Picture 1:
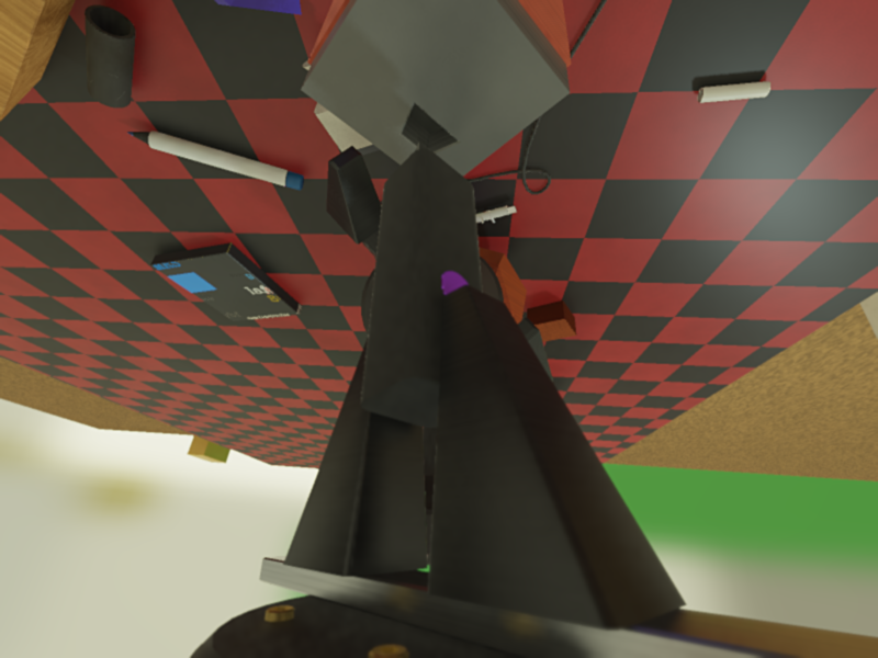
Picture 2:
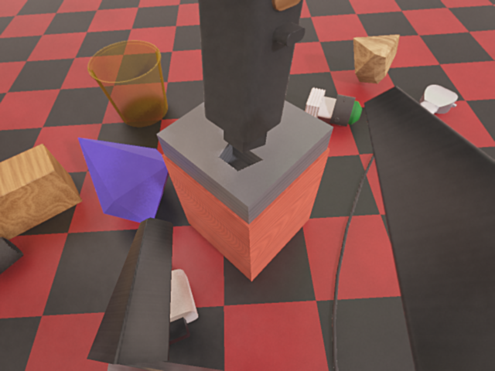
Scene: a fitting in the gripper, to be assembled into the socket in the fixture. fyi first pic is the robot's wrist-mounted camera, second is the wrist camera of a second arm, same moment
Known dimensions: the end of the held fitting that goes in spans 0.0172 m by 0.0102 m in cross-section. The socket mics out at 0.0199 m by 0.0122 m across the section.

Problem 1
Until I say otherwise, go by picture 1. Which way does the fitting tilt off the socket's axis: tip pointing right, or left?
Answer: left
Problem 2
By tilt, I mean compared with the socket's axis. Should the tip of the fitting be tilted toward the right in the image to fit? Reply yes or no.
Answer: yes
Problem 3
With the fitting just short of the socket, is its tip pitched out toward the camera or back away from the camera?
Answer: Back away from the camera
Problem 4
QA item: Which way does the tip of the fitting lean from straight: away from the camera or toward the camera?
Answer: The tip leans 5.6° away from the camera.
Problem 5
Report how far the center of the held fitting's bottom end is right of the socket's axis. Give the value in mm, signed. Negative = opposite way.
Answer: 3
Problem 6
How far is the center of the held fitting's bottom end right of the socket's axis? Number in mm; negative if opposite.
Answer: 3
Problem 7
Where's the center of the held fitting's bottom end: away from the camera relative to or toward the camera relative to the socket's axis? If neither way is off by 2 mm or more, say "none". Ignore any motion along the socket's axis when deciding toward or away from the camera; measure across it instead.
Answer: away
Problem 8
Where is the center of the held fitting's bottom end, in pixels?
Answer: [429, 166]
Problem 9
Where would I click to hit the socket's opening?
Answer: [425, 134]
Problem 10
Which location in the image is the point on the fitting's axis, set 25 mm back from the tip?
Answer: [428, 216]
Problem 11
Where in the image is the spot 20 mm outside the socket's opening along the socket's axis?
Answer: [419, 174]
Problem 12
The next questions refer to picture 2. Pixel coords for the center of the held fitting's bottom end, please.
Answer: [241, 141]
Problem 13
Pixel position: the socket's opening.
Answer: [237, 155]
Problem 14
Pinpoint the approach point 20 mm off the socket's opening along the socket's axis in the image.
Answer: [235, 122]
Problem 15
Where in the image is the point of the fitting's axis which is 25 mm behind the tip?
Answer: [244, 87]
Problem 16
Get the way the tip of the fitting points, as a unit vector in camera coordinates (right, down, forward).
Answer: [-0.05, 0.63, 0.78]
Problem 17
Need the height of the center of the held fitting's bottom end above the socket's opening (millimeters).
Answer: 12
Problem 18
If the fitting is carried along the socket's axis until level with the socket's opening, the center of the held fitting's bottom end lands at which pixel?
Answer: [242, 160]
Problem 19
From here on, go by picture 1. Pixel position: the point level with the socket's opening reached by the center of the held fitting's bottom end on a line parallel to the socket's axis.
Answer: [432, 142]
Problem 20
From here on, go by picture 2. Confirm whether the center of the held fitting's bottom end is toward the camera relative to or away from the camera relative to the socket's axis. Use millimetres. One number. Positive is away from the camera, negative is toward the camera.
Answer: -3
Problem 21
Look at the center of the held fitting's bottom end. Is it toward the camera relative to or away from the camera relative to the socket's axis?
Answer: toward
